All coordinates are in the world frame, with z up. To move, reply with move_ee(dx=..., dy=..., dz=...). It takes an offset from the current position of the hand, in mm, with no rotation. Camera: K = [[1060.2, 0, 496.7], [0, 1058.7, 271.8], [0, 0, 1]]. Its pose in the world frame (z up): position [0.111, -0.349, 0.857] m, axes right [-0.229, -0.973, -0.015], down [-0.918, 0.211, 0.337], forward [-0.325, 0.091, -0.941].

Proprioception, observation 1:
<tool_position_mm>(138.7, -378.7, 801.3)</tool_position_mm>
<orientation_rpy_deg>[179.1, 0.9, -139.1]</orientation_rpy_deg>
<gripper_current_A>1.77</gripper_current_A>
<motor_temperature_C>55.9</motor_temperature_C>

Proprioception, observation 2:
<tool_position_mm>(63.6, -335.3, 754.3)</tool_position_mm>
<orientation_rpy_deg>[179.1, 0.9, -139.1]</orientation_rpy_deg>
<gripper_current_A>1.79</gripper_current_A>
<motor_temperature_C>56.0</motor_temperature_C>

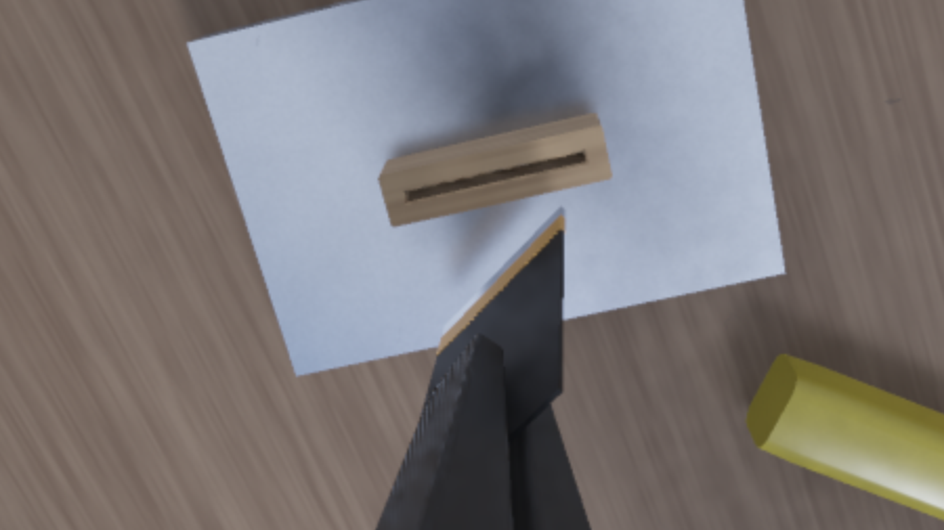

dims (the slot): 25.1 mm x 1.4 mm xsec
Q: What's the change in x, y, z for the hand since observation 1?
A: (-75.1, 43.4, -47.0)
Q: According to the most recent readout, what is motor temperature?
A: 56.0 C
